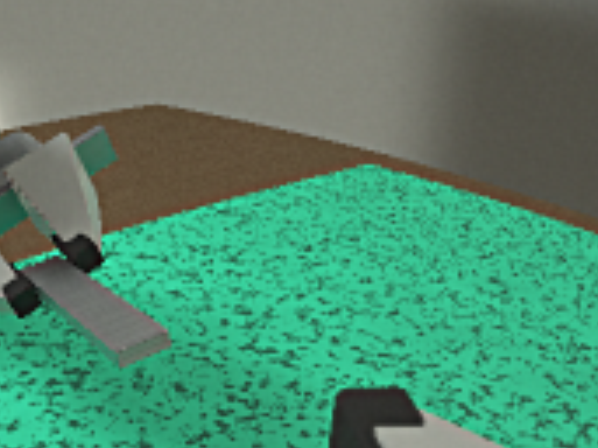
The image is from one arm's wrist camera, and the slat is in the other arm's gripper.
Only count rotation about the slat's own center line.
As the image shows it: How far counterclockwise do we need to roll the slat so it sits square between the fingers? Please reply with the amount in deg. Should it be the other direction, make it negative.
14
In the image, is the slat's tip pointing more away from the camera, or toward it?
toward
